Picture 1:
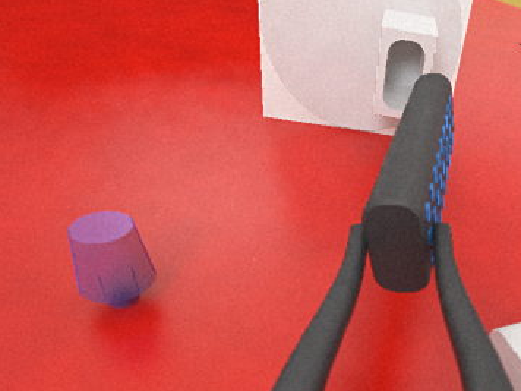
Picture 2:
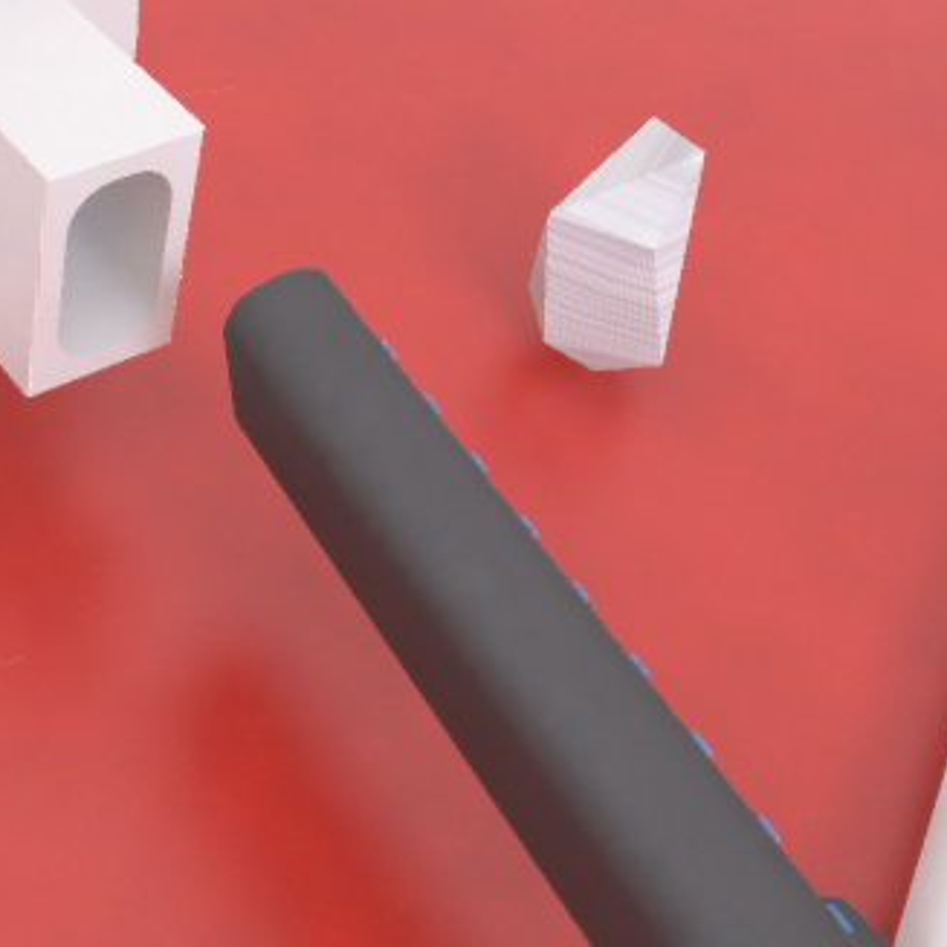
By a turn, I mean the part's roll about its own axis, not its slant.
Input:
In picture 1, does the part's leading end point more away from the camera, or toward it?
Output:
Away

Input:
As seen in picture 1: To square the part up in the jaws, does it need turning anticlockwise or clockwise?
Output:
Clockwise
